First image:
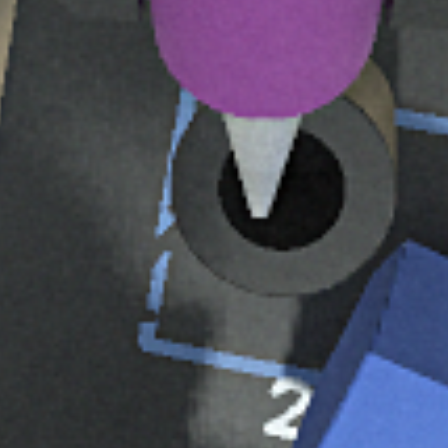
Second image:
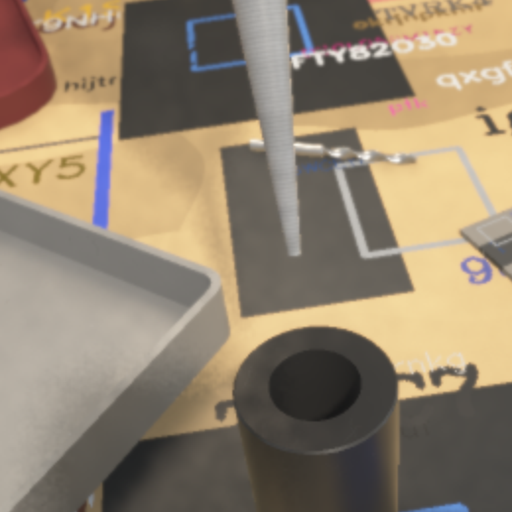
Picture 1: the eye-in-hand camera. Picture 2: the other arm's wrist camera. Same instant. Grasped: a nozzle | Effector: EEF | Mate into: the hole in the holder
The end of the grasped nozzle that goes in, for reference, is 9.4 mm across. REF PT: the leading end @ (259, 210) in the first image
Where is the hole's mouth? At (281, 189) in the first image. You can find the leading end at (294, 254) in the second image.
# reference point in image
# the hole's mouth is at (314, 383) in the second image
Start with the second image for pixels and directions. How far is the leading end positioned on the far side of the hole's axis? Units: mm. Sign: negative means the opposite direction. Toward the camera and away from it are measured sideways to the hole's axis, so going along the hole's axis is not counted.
+3
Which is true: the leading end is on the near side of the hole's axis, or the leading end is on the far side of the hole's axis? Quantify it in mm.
Far side, 3 mm
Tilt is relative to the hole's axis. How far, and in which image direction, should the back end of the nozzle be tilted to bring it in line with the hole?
2° to the right
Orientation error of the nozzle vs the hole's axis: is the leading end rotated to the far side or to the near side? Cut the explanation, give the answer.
Near side
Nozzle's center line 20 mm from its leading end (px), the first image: (261, 148)
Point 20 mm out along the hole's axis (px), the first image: (267, 228)
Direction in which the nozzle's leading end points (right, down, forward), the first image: [0.00, 0.49, 0.87]
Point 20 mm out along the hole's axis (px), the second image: (306, 297)
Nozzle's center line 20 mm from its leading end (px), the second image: (275, 117)
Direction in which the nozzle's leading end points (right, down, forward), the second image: [0.14, 0.96, 0.24]
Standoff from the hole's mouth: 26 mm
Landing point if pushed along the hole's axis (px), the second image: (307, 370)
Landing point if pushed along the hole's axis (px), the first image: (279, 162)
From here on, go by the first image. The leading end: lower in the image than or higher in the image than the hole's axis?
Higher
